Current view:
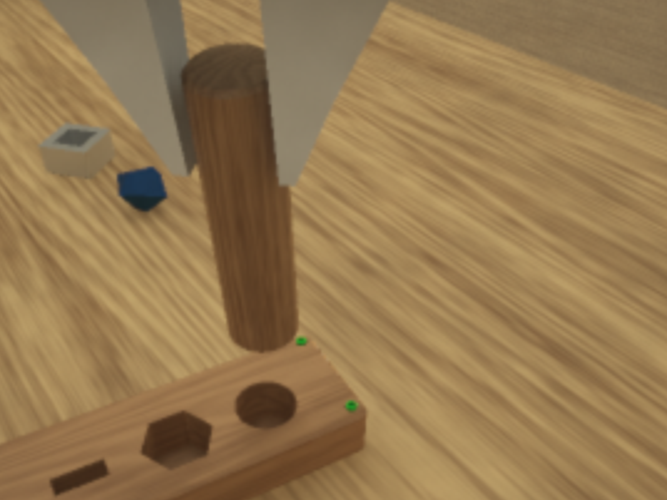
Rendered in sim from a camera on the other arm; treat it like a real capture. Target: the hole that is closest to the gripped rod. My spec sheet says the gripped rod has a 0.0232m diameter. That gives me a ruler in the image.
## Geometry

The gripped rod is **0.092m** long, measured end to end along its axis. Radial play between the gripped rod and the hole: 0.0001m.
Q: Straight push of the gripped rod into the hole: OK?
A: No. Swing the gripped rod's back end 2.4° right and 7.6° away from the camera, pivoting on its leading end. Move the gripped rod 1.0 mm left and 5.0 mm away from the camera. Then guide it straight in.
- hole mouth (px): [265, 404]
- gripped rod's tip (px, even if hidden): [263, 327]
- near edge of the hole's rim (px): [267, 428]
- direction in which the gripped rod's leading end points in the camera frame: [0.04, 0.65, 0.76]
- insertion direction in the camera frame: [0.01, 0.75, 0.67]
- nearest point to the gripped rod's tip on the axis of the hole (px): [260, 317]
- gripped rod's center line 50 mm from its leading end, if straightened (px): [255, 194]
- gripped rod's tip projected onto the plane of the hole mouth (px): [269, 414]
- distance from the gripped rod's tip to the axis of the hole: 5.1 mm
